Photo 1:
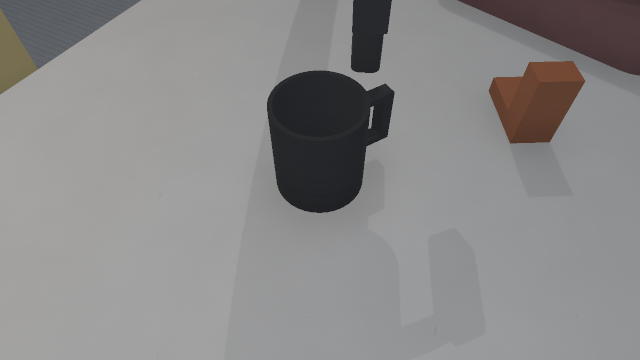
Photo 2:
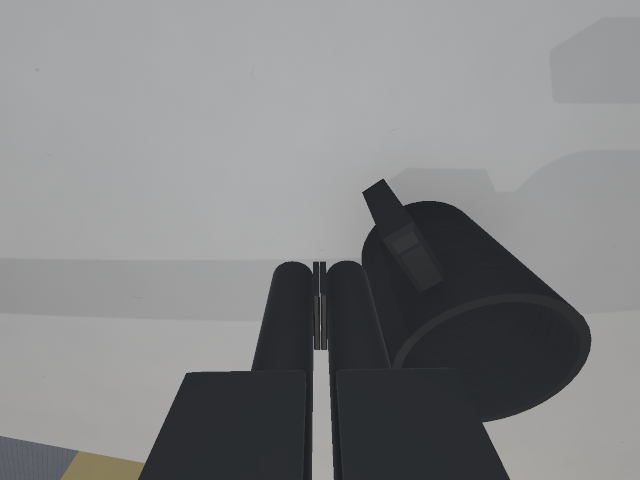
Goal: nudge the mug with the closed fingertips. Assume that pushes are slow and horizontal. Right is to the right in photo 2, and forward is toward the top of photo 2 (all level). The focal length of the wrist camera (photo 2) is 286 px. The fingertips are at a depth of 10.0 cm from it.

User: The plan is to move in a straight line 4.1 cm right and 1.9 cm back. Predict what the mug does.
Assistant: It slides along with almost no turn.

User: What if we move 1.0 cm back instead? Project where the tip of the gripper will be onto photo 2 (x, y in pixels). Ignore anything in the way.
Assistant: (319, 309)

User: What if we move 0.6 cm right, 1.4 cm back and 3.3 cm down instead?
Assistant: (332, 268)

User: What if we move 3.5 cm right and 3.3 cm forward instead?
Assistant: (438, 198)

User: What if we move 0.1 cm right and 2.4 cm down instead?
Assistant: (322, 252)

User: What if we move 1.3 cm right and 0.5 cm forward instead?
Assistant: (358, 276)

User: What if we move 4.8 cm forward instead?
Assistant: (319, 145)

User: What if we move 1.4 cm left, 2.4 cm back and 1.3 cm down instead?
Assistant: (286, 314)

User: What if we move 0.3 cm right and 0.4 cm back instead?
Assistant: (328, 297)
